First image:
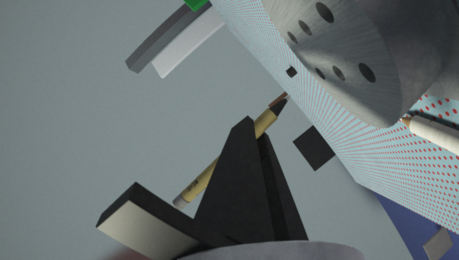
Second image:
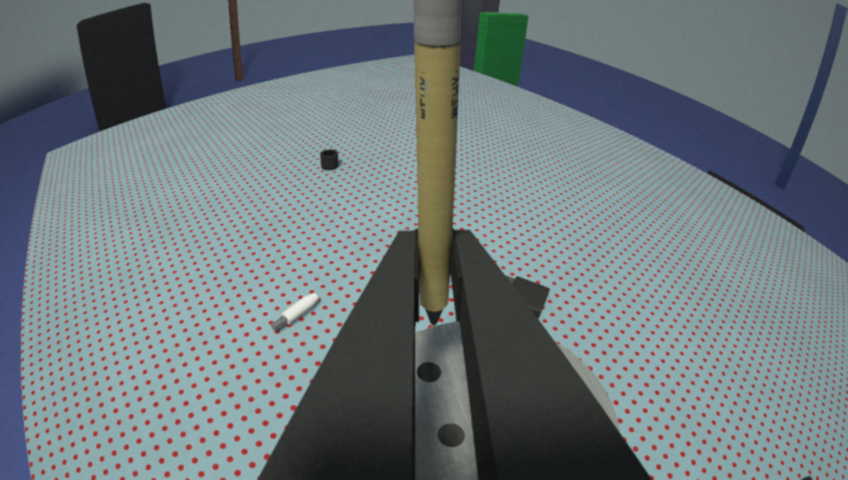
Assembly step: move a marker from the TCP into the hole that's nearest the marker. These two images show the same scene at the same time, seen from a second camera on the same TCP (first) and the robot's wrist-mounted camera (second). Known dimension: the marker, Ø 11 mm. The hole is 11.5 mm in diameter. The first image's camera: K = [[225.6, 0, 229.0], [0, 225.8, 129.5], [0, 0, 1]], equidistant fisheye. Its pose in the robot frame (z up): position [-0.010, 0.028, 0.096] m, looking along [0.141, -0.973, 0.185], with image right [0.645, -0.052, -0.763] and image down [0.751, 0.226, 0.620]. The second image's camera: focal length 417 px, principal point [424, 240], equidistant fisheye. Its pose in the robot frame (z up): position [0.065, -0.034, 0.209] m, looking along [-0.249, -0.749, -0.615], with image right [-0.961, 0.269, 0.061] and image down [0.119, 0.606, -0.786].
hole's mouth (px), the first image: [320, 73]
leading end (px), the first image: [290, 95]
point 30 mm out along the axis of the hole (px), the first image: [290, 98]
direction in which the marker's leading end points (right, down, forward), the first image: [0.70, -0.70, -0.13]
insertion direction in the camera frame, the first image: [0.76, -0.62, -0.18]
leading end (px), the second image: [433, 328]
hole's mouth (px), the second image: [429, 371]
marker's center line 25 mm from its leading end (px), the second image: [434, 289]
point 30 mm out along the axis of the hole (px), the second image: [434, 331]
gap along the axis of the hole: 0.0278 m
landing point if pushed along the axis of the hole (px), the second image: [429, 365]
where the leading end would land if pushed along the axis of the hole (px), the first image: [318, 72]
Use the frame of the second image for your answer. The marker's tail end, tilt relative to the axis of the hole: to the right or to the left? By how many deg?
3° left
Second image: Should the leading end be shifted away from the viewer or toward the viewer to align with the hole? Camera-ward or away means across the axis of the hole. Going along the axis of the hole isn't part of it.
toward
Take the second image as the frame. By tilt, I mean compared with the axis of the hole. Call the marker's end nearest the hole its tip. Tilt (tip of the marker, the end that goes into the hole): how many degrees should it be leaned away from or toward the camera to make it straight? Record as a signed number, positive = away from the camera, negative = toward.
-6°
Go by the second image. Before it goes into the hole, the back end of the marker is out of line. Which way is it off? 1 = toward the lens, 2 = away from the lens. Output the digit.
1
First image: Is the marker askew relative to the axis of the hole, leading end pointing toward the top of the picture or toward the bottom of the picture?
up
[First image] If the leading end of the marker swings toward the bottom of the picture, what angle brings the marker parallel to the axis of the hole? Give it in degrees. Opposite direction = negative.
6
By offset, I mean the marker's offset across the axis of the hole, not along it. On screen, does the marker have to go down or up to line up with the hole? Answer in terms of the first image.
Down
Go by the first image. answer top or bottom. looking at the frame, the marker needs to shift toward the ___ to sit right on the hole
bottom
